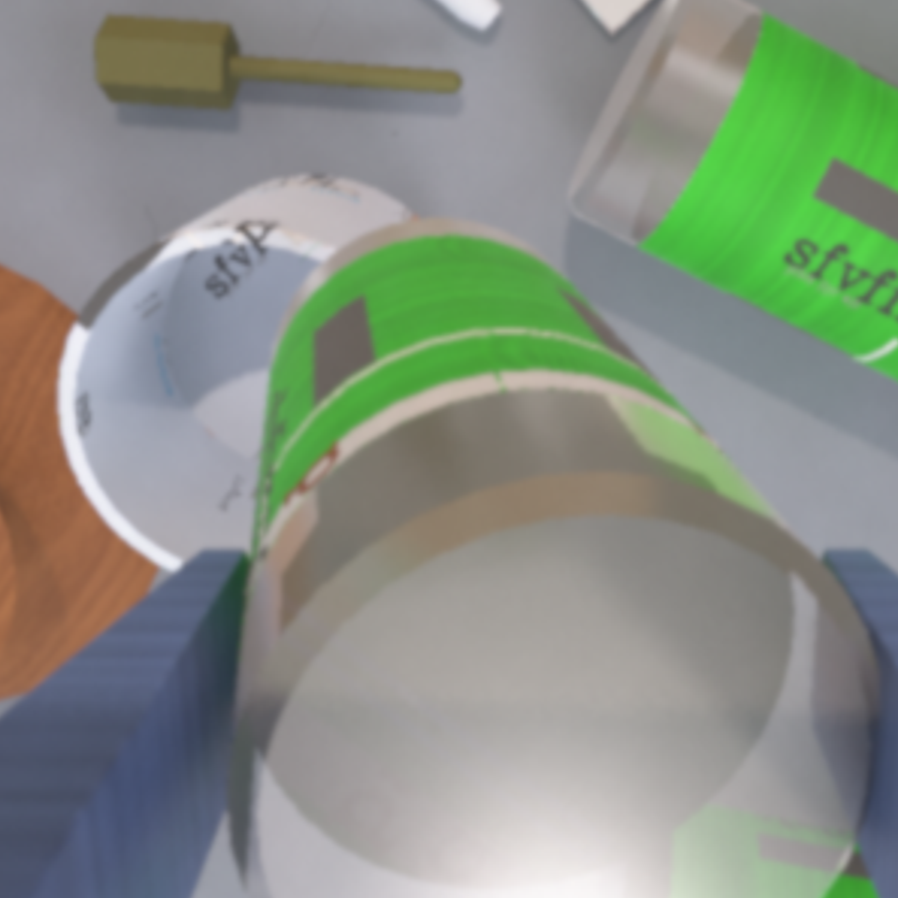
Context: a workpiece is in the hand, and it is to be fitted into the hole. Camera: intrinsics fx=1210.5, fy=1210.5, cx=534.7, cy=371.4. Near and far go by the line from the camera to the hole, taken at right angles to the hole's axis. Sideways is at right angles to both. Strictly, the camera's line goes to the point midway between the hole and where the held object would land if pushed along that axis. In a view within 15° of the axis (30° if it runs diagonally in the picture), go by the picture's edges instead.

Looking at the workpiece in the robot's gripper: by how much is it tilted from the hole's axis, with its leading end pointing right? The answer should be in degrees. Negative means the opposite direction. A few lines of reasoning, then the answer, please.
Leading end at (435, 376)
50 mm back along its center line: (485, 527)
If it were straight, that would be at (393, 520)
The difference has a component of 84.4 px right
At about 10.14 px/mm, that's 84.4 / 10.14 = 8.3 mm
Its tail end leans asin(8.3 / 50) = 10° that way, so its leading end points left
Final answer: -10
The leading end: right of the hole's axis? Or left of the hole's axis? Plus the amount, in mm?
Right, 20.4 mm
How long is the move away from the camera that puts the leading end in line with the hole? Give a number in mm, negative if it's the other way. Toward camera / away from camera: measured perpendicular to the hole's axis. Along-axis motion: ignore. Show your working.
Leading end at (435, 376), hole at (251, 417)
Gap along the axis ≈ 15.0 mm
Pushed straight in, it lands at (443, 347)
Its miss has a component of 150.5 px closer to the camera
Scale that way ≈ 6.31 px/mm
Offset = 150.5 / 6.31 = 23.9 mm
Final answer: +23.9
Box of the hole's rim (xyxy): [74, 244, 426, 577]
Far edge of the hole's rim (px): (179, 559)
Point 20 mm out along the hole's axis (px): (218, 464)
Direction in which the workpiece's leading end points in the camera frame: [-0.18, -0.29, 0.94]
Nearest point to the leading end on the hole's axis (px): (227, 451)
